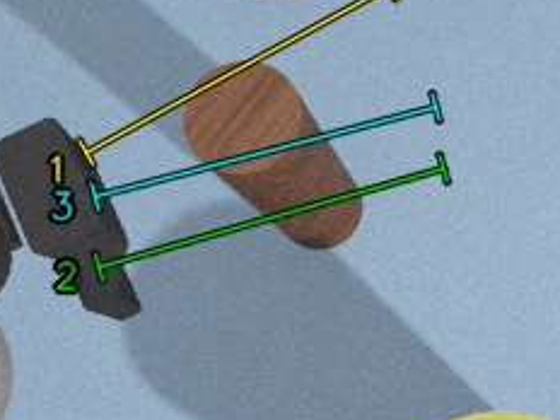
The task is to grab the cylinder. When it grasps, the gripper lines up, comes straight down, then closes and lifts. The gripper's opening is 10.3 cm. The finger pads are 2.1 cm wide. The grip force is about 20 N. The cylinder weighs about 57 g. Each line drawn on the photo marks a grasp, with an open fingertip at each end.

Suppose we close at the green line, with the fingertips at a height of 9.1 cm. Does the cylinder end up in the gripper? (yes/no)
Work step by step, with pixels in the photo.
Open fingertips: (98, 267) and (443, 168)
Way in: clear.
The fingers overlap it by 2.7 cm from their tips.
They only catch its edge, so the first finger pushes it aside.
Answer: no
